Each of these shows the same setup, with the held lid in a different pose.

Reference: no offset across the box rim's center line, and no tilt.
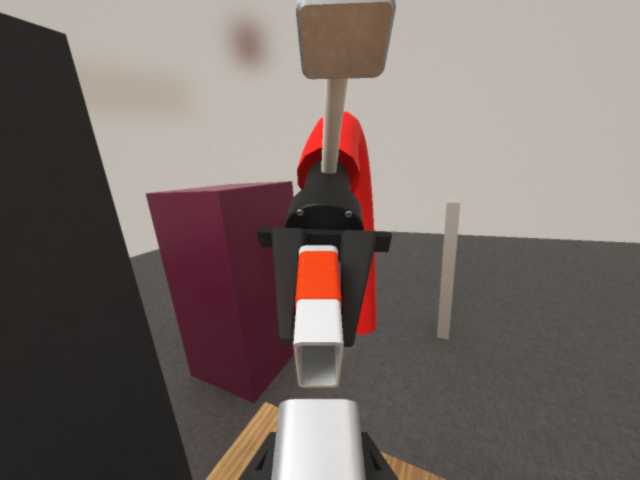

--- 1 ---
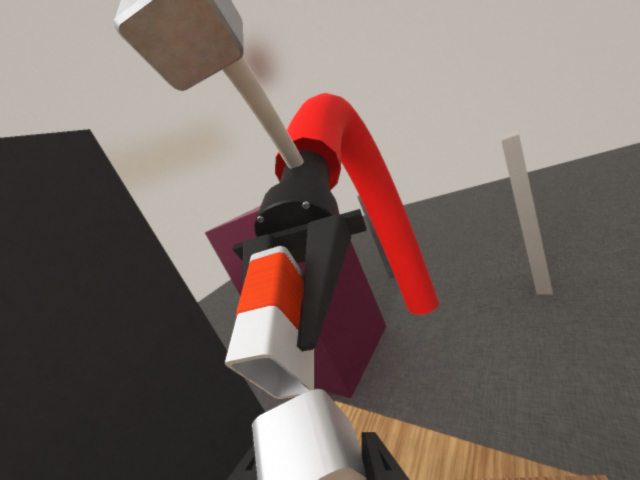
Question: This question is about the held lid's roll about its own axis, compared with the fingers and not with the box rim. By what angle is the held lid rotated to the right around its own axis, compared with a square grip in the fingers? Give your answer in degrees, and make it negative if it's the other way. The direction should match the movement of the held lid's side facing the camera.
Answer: -18.6
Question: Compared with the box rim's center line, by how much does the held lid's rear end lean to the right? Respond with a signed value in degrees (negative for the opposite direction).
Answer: 17.2
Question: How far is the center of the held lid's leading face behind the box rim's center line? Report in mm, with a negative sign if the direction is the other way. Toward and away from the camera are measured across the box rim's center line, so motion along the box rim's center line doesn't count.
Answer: 1.9
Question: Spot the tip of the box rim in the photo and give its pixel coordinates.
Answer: (273, 379)
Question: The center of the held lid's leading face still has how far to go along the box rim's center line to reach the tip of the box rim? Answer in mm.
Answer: 15.1 mm

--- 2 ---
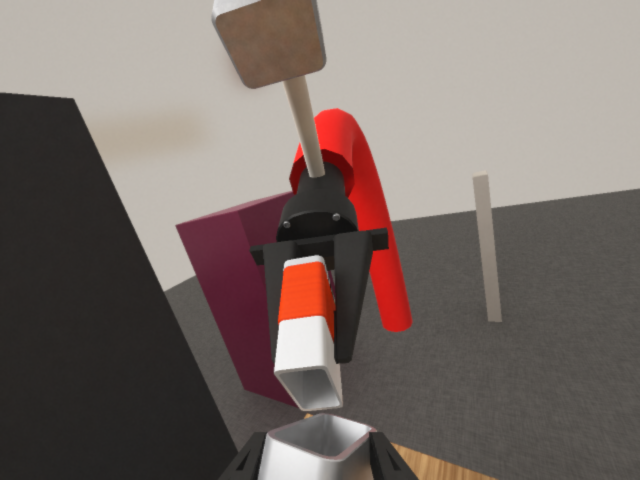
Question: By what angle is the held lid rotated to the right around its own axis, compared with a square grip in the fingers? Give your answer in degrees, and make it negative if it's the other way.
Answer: -24.7
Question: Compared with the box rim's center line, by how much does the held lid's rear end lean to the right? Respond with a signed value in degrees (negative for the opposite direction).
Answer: -10.7
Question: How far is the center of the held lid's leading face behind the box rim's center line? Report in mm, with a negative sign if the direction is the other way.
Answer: -0.8
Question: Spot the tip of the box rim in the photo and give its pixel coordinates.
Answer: (312, 391)
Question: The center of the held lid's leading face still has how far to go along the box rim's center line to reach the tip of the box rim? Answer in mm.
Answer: 14.1 mm
